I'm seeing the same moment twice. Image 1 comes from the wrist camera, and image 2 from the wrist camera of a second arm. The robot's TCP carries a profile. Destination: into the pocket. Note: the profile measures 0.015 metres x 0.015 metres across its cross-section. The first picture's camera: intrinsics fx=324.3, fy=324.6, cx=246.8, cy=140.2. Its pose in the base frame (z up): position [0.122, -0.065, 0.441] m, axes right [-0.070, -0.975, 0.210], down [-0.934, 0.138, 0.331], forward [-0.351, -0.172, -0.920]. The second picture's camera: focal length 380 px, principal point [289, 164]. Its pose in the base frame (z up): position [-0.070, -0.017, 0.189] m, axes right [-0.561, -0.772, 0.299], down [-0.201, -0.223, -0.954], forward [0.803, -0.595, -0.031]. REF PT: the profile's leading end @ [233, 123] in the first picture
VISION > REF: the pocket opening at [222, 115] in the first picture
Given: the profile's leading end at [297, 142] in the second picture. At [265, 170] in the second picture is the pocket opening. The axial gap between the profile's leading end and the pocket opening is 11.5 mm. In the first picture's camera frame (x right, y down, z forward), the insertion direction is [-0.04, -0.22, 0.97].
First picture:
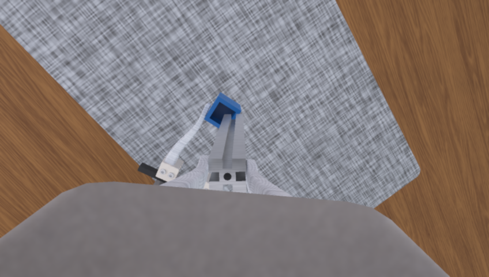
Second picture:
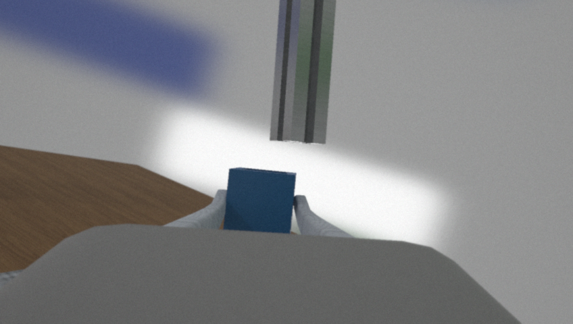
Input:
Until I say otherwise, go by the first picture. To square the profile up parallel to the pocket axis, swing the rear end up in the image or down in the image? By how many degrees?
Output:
Down, 1°

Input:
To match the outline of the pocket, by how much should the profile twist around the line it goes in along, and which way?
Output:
Clockwise, 34°.

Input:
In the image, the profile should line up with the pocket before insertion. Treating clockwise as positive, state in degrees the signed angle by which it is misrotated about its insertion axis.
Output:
-34°

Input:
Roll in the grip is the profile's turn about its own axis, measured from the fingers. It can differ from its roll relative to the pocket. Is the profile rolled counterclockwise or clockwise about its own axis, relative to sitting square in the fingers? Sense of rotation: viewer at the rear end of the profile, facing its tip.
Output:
Counterclockwise

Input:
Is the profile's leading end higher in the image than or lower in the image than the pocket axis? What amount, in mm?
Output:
Lower, 5.0 mm
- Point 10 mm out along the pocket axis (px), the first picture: [222, 117]
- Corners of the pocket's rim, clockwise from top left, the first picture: [219, 101], [236, 112], [225, 128], [209, 118]
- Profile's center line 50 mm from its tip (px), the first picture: [232, 135]
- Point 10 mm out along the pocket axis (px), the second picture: [268, 143]
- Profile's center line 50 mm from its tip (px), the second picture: [306, 6]
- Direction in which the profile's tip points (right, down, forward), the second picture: [-0.07, 1.00, 0.02]
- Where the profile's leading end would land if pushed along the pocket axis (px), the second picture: [293, 173]
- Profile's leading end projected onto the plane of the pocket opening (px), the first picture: [233, 121]
